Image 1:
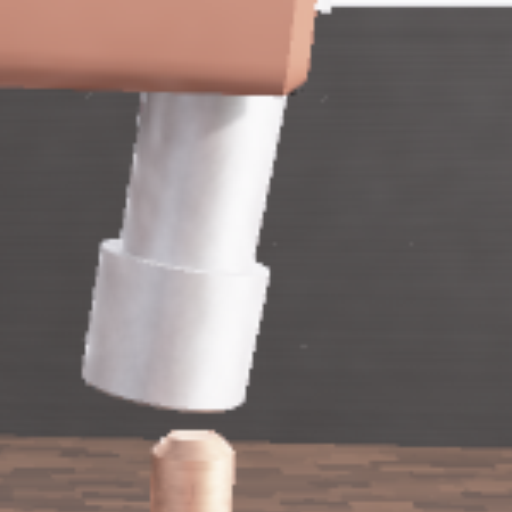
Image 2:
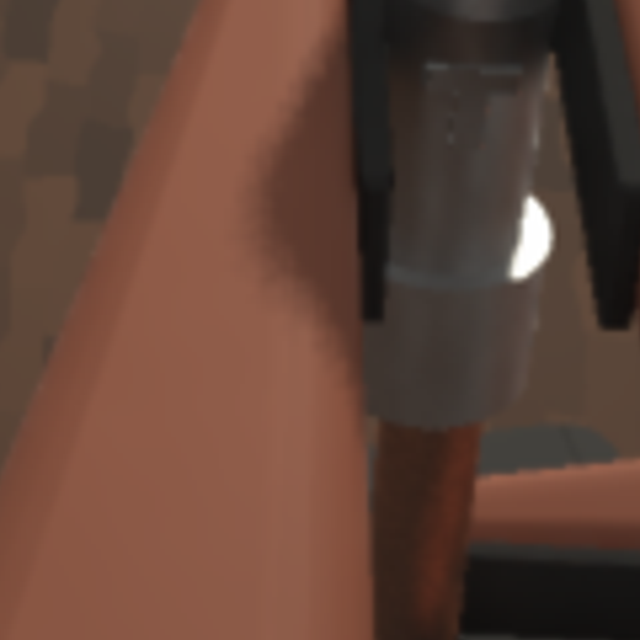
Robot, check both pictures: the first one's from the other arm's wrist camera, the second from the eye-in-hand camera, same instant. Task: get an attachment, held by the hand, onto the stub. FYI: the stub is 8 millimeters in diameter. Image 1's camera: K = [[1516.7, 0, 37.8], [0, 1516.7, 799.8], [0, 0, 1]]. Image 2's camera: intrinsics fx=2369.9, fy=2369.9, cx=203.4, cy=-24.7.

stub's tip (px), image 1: [193, 435]
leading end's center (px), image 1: [162, 389]
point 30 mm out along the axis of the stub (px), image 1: [209, 91]
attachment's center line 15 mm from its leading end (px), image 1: [191, 225]
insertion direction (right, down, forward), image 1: [0.00, 0.90, 0.44]
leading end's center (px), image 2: [419, 360]
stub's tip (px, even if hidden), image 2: [435, 366]
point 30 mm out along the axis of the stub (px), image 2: [467, 57]
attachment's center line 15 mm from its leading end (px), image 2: [440, 190]
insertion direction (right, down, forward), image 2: [-0.01, 0.79, 0.61]
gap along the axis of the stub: 4.0 mm
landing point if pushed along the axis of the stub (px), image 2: [415, 398]
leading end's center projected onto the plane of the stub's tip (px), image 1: [160, 430]
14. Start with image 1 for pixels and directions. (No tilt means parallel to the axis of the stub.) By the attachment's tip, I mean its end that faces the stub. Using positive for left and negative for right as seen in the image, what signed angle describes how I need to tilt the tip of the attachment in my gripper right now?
-8°
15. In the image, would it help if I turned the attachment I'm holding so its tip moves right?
Yes
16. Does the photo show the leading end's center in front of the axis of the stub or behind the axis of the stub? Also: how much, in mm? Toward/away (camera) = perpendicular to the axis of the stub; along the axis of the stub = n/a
behind, 1.6 mm
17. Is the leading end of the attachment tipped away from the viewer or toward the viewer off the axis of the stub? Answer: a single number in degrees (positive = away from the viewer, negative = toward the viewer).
+2
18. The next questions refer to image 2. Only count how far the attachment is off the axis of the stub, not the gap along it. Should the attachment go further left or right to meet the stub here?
right
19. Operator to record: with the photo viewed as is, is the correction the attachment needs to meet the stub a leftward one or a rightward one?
Rightward
